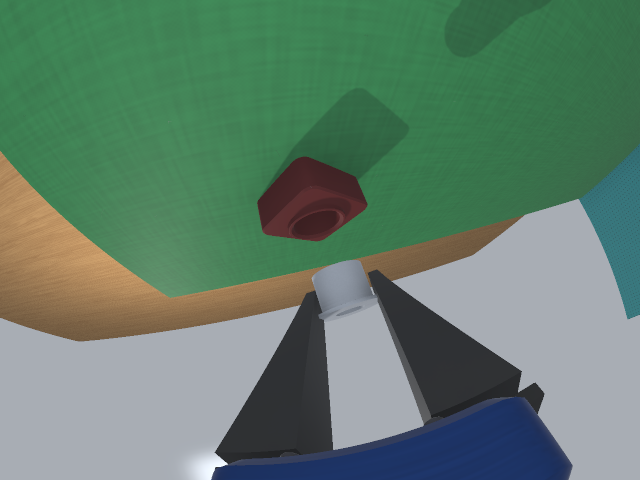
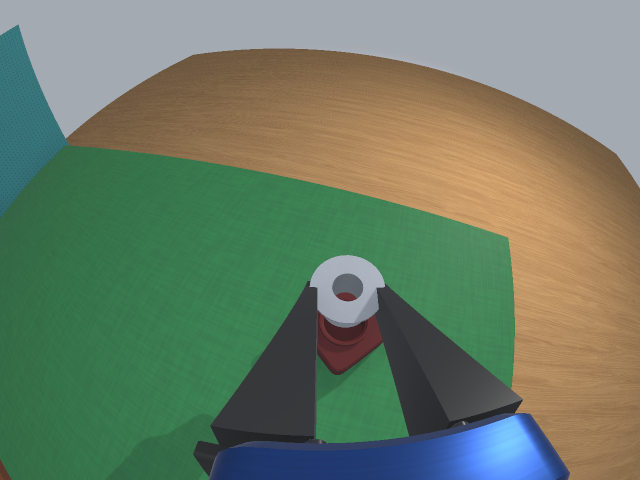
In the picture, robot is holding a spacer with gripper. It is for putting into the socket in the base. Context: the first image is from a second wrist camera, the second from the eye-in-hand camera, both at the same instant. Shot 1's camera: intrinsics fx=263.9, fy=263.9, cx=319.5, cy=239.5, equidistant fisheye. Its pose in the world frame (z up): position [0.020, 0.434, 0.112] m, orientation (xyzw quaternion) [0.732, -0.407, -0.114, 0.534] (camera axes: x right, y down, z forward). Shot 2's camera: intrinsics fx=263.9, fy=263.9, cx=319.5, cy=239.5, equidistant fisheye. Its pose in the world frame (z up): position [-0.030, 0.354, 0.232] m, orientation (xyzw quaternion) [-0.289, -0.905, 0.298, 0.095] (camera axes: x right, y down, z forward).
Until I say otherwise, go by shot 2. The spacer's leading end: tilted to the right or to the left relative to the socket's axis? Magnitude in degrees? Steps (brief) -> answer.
Leading end at (345, 304)
20 mm back along its center line: (347, 292)
If it were straight, that would be at (347, 292)
The difference has a component of 0.9 px to the left
At about 1.62 px/mm, that's 0.9 / 1.62 = 0.6 mm
Its back end leans asin(0.6 / 20) = 2° that way, so its leading end points to the right
So: 2 degrees right

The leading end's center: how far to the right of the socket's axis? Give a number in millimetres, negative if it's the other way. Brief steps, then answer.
Leading end at (345, 304), socket at (344, 320)
Gap along the axis ≈ 36.0 mm
Pushed straight in, it lands at (341, 321)
Its miss has a component of 3.2 px to the left
Scale that way ≈ 1.24 px/mm
Offset = 3.2 / 1.24 = 2.6 mm
So: -2.6

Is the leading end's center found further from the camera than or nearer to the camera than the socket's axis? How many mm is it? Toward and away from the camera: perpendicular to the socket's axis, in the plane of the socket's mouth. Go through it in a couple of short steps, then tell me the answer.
Shot 2: leading end at (345, 304), socket at (344, 320)
Shot 1: leading end at (336, 271), socket at (317, 225)
Let g be the gap along the axis, d the offset away from shot 2's camera, and s the offset to the right in shot 2
s ≈ -2.6 mm
In shot 2 it looks 10.9 mm out along the axis: 0.34 g + 0.94 d + 0.02 s = 10.9
In shot 1 it looks 31.8 mm out along the axis: 0.89 g + 0.44 d - 0.08 s = 31.8
Solving: g = 36.2 mm, d = -1.4 mm
So: 1.4 mm nearer
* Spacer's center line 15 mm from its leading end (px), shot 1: (344, 293)
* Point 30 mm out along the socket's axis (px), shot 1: (330, 264)
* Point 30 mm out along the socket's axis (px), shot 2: (348, 306)
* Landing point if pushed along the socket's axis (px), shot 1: (321, 224)

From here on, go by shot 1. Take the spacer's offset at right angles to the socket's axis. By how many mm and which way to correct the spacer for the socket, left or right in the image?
2.8 mm left

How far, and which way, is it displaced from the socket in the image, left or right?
2.8 mm right
